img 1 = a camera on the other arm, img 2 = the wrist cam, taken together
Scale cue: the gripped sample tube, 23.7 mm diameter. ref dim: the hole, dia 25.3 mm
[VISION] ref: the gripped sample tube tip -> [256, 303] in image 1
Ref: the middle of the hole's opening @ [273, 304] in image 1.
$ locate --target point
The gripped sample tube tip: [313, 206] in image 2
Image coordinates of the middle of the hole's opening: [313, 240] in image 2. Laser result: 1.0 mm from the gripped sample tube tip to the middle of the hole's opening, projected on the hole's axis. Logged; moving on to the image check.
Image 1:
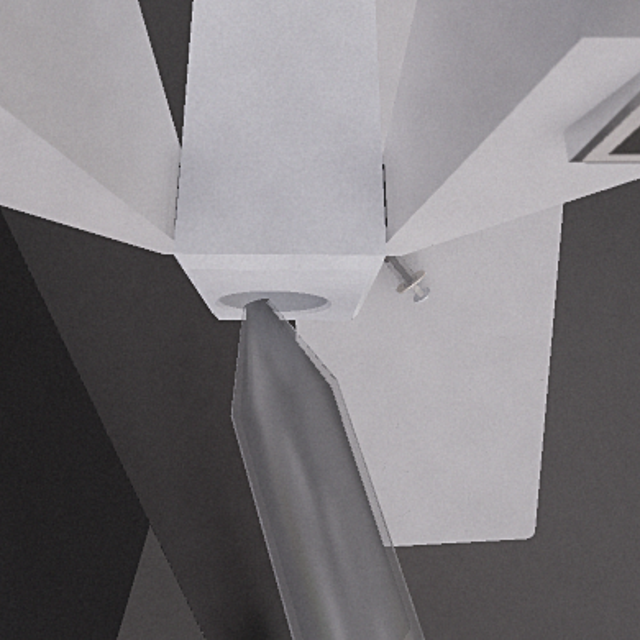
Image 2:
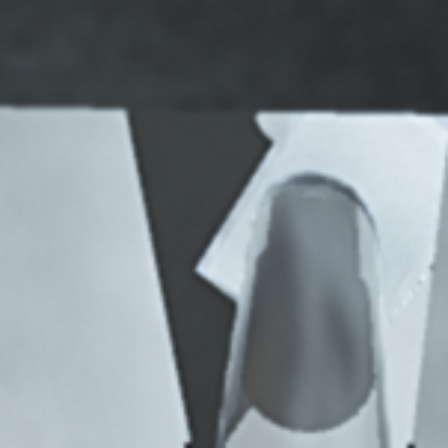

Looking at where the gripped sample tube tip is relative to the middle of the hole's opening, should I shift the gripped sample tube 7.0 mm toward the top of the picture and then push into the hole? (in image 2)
Not yet. That move goes the wrong way. Tilt the gripped sample tube's back end 14 deg left and 11 deg toward the top of the picture, pivoting on its tip. Shift the gripped sample tube 7.0 mm toward the bottom of the picture. Then slide it straight in.
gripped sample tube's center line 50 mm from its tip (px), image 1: [328, 541]
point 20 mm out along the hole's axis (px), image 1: [271, 393]
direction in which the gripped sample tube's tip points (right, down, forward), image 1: [-0.31, -0.90, 0.30]
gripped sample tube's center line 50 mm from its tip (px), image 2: [309, 320]
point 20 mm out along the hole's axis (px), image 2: [284, 262]
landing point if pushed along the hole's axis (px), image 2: [314, 205]
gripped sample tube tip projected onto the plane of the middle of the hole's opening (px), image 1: [256, 298]
